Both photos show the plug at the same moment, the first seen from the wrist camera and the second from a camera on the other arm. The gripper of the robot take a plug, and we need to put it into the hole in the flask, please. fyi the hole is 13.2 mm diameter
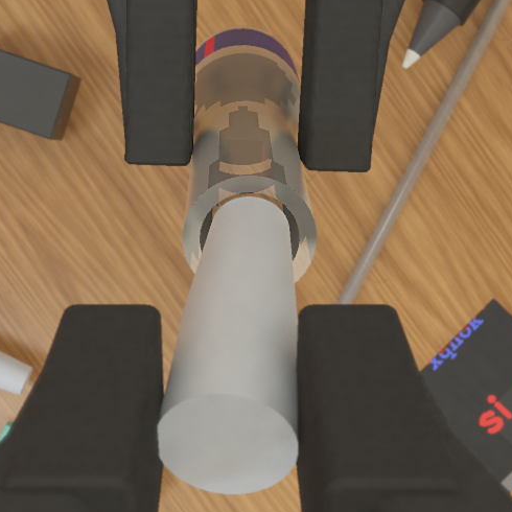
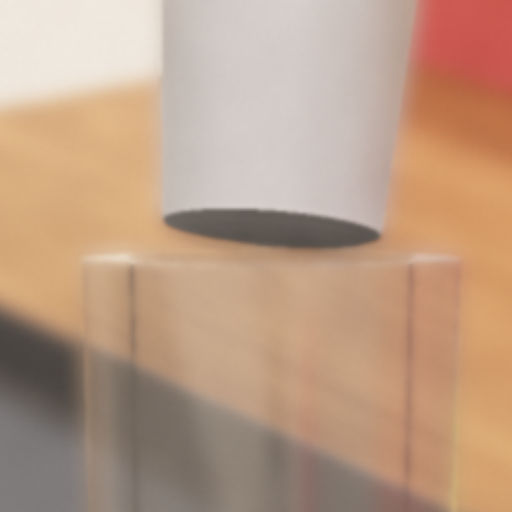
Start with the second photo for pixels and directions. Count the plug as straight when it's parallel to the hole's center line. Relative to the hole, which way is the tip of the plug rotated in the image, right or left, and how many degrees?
Left, 4 degrees
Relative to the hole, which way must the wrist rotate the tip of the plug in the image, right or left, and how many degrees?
Right, 4 degrees
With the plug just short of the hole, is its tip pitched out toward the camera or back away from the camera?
Out toward the camera
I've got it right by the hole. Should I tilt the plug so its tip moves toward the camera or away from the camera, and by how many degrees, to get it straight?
Tip away from the camera, 12°
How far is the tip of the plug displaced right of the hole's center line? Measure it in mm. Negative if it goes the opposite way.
0.0
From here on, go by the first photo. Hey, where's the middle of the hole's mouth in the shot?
(249, 239)
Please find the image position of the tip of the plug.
(250, 230)
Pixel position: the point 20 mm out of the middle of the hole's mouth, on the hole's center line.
(253, 309)
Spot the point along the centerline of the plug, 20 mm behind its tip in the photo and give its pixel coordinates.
(239, 329)
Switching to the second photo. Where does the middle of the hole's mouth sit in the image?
(271, 256)
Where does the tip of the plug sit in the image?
(271, 230)
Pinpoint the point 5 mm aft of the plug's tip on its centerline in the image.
(280, 117)
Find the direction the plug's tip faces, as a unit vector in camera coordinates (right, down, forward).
[-0.07, 1.00, 0.05]
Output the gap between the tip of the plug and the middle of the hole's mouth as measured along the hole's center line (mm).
1.2
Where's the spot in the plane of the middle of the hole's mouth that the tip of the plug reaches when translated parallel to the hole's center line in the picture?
(271, 258)
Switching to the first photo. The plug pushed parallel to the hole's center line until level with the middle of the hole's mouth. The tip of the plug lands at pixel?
(250, 226)
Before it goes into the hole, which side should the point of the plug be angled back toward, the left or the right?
It should be angled back toward the left.
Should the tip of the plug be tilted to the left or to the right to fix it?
The tip should be tilted to the left.
